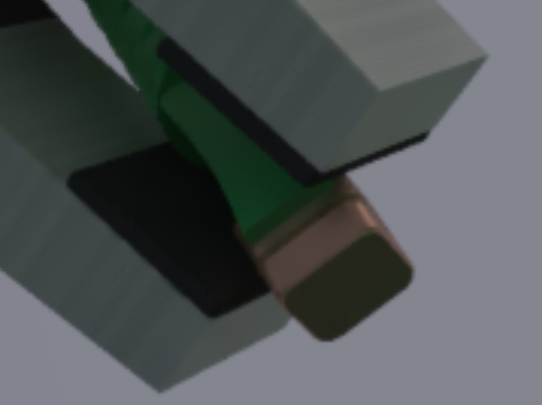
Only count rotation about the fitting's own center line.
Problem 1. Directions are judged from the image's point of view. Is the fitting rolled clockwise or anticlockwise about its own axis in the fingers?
clockwise

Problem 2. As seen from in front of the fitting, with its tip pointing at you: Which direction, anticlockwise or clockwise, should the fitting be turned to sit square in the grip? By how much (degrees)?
25.5° anticlockwise

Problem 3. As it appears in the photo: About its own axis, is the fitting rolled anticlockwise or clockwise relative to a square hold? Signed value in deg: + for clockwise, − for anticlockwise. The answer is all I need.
25.5

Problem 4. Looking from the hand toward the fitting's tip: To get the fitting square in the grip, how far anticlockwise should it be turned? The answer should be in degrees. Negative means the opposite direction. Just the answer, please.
-25.5
